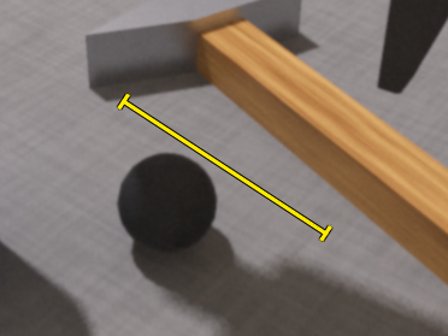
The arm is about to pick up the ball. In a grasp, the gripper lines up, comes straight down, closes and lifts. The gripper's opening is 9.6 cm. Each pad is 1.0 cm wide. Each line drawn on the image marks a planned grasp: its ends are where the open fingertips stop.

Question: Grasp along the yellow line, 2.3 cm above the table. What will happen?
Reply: The fingers miss it, and close on air.
